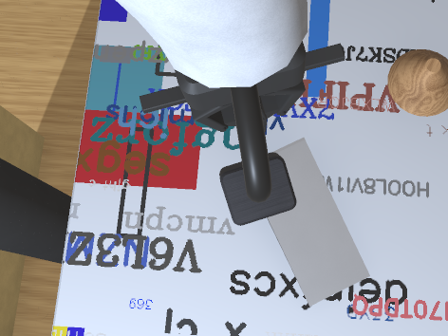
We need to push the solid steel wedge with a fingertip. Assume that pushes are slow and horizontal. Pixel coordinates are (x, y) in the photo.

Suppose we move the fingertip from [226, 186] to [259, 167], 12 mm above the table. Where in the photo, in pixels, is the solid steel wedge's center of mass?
[297, 204]

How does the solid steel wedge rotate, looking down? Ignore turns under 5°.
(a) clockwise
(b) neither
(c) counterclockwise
a
